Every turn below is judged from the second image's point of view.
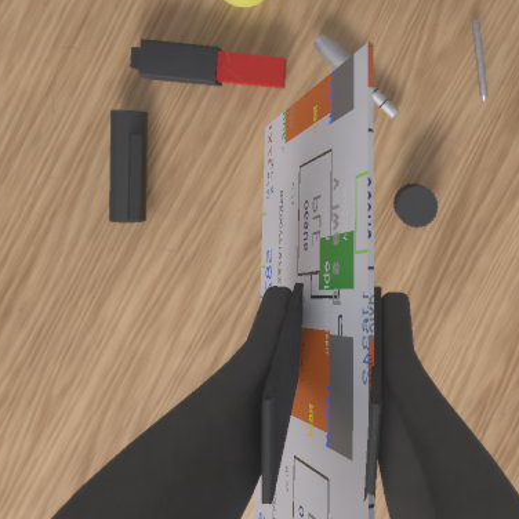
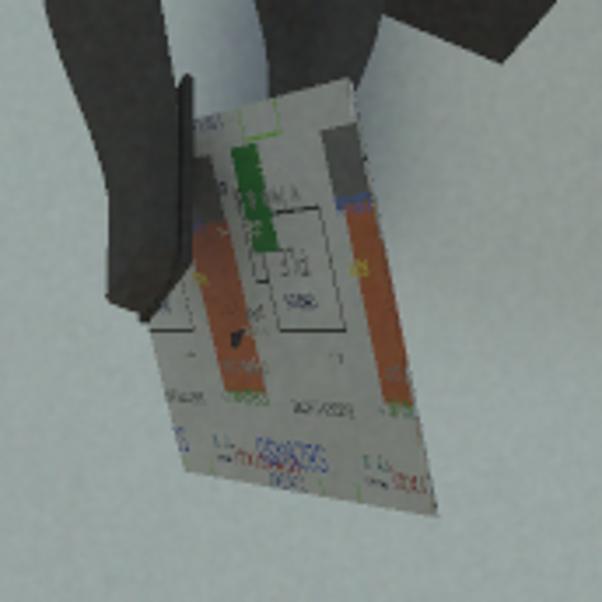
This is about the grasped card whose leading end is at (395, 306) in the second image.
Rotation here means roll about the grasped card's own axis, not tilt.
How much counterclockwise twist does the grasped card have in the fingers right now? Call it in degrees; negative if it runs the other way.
25
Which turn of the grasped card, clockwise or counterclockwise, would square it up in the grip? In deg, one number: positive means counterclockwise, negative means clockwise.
-25
